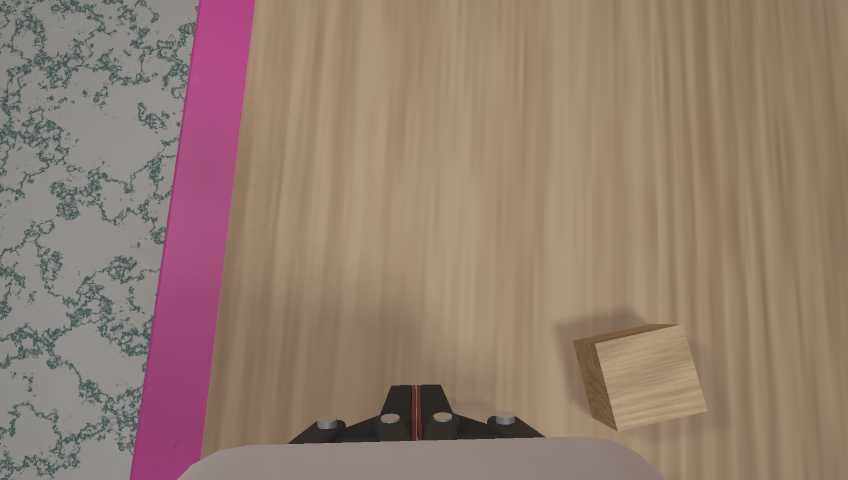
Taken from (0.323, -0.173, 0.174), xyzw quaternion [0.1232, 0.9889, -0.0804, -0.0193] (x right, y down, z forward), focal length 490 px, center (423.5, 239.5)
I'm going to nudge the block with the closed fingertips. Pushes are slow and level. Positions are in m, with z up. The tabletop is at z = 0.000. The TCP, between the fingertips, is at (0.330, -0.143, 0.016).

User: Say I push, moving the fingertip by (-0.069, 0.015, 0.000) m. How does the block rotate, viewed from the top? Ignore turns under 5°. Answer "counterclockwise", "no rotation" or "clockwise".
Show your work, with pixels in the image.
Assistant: The push goes from (416, 423) to (643, 413).
In the image, it goes mostly right.
The center of mass is at (635, 373). Projected to the push's height, it's at (642, 375).
The push's line passes below the center of mass.
Pushing right, below the center of mass, turns it counterclockwise.
Answer: counterclockwise

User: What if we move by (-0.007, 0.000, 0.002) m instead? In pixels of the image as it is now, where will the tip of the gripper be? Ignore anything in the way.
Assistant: (438, 418)
